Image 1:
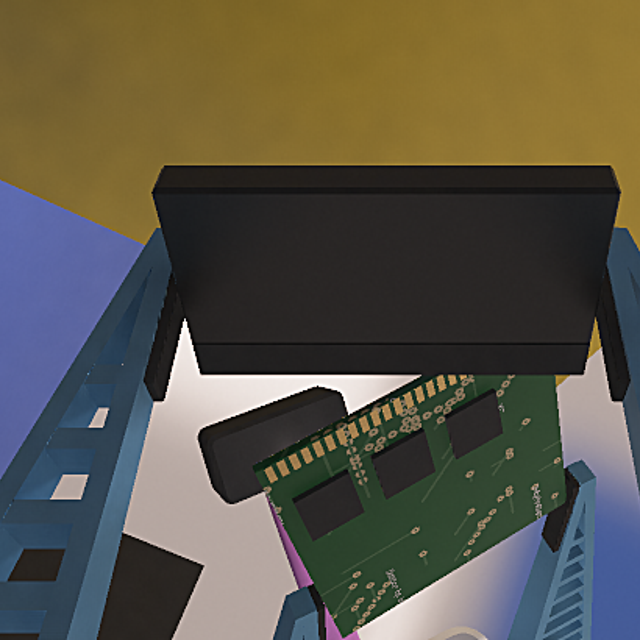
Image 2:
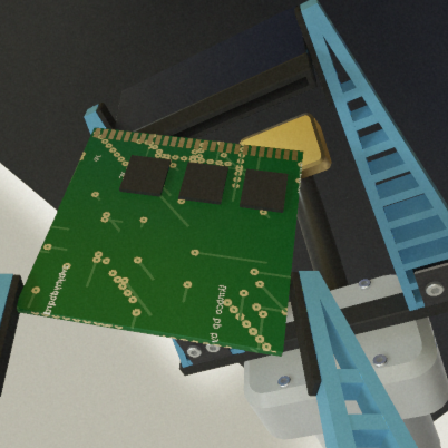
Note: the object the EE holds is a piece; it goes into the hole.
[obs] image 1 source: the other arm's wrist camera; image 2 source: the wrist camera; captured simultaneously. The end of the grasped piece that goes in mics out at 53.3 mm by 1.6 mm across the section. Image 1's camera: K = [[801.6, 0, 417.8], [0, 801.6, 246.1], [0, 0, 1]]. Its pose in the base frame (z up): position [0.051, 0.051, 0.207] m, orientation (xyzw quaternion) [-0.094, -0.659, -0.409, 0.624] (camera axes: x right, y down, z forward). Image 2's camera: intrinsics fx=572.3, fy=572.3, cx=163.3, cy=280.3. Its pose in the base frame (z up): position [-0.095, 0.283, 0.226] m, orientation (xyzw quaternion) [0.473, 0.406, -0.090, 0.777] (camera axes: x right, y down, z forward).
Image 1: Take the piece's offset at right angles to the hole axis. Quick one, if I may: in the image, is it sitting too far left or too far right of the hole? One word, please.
right
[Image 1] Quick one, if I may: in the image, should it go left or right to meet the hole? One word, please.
left
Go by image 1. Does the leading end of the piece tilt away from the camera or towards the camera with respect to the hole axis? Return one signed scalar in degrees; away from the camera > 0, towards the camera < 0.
0
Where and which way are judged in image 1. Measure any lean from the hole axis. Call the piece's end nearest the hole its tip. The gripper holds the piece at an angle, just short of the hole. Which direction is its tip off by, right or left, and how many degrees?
Left, 10 degrees
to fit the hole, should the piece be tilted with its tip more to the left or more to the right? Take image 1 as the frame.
right
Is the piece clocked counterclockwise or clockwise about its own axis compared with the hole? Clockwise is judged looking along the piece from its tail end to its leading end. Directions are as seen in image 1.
clockwise
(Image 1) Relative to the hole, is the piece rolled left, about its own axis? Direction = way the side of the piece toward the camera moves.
no
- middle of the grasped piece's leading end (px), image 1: (407, 386)
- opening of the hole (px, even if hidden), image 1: (392, 362)
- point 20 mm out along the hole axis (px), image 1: (395, 441)
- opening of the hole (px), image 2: (206, 124)
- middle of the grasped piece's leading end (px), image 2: (196, 140)
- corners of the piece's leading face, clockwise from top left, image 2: (97, 127), (300, 150), (299, 155), (97, 132)
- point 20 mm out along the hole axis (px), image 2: (205, 173)
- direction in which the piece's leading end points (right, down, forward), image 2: [0.21, -0.79, 0.58]
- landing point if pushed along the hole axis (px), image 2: (196, 125)
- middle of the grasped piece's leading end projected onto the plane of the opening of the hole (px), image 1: (407, 357)
